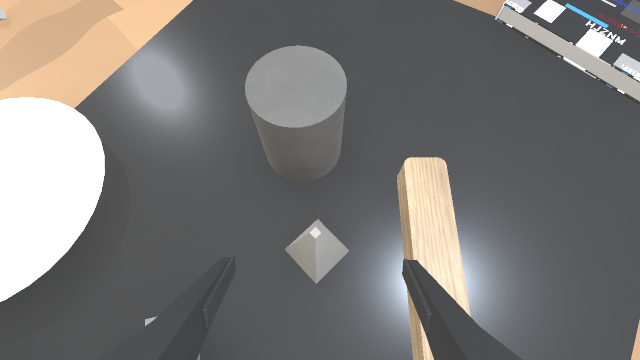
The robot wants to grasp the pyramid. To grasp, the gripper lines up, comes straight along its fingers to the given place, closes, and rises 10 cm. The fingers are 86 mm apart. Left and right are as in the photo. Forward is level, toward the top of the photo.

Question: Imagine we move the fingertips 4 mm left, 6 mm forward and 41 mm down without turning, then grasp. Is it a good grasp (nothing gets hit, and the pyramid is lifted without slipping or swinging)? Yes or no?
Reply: No

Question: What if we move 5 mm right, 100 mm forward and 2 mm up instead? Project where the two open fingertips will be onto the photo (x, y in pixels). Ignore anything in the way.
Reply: [258, 101] and [394, 102]

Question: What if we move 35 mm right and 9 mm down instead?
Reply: [303, 266] and [463, 268]

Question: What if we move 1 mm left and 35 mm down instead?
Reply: [248, 272] and [387, 274]

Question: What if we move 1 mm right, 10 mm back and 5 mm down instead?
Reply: [238, 284] and [404, 287]

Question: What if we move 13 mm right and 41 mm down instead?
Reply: [272, 273] and [408, 276]

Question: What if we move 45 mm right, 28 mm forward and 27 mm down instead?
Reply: [322, 224] and [461, 226]

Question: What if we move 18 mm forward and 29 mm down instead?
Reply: [250, 240] and [388, 242]
